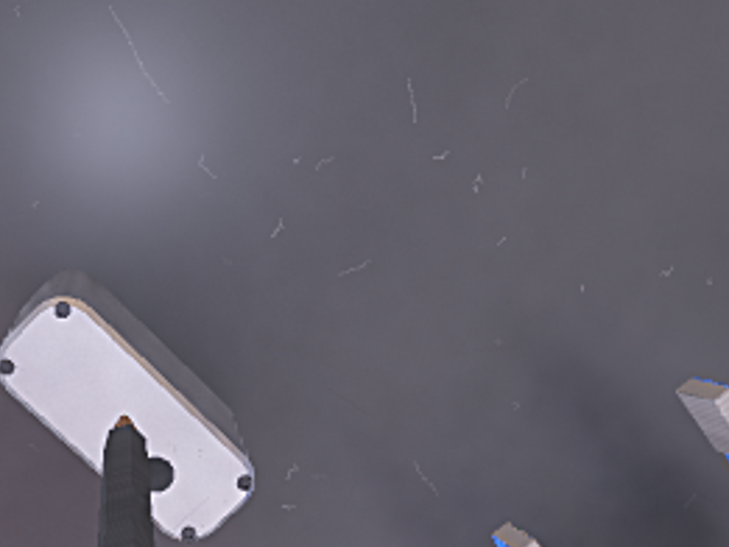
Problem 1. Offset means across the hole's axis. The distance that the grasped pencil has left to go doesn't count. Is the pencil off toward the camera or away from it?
toward
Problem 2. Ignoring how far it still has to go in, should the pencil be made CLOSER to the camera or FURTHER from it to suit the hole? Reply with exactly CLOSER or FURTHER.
FURTHER
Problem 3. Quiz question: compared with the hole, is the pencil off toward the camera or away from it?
Toward it
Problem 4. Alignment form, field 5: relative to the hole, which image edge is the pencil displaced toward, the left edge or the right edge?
Left edge
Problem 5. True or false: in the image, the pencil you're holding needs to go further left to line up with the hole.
False
